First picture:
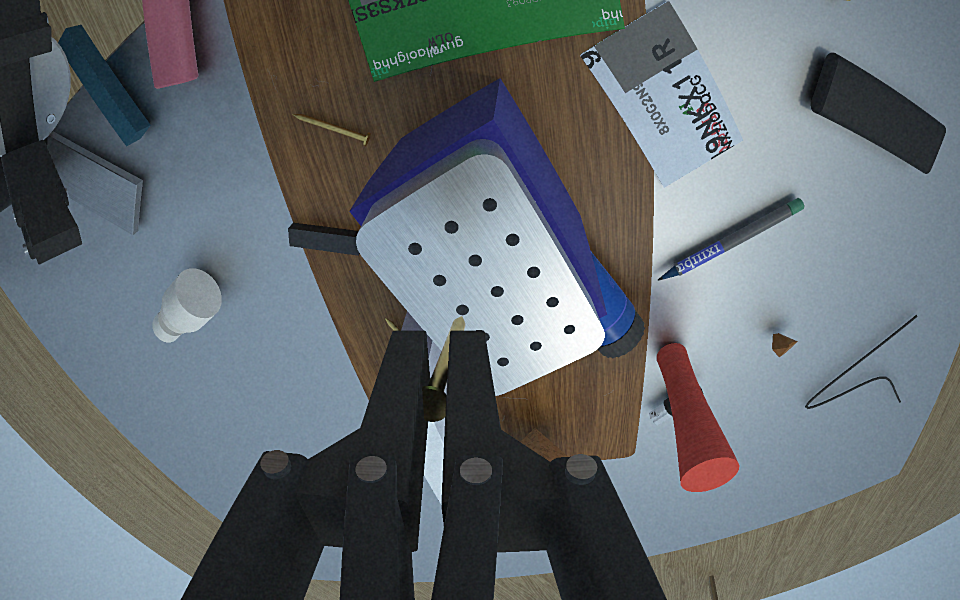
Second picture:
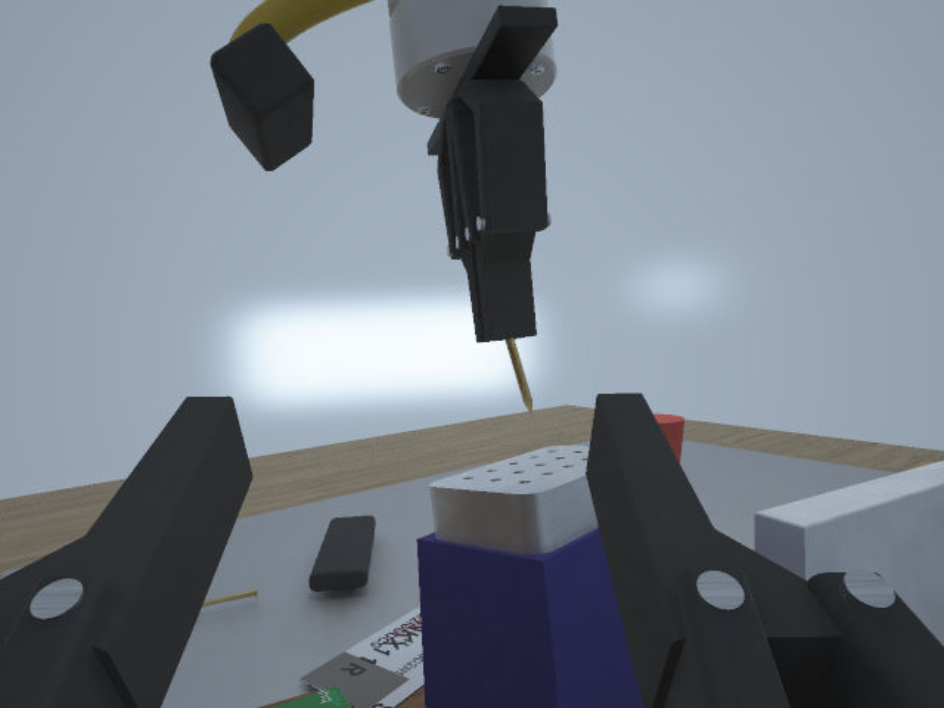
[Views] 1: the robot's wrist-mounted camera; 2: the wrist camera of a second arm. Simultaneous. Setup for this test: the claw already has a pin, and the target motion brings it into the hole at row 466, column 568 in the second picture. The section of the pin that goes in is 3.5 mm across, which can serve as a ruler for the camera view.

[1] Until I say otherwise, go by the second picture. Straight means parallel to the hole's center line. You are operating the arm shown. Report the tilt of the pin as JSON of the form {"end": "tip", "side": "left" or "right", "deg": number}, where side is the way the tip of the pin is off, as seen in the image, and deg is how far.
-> {"end": "tip", "side": "right", "deg": 9}

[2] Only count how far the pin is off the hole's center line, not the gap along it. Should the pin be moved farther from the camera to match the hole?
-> Yes

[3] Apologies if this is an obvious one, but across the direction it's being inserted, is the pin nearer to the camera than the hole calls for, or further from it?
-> nearer

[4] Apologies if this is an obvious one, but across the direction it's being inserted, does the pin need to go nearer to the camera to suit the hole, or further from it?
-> further

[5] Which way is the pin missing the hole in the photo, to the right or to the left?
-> It's missing it to the left.

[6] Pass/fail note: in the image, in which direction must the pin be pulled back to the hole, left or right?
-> Right

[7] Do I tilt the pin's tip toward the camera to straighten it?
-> Yes.
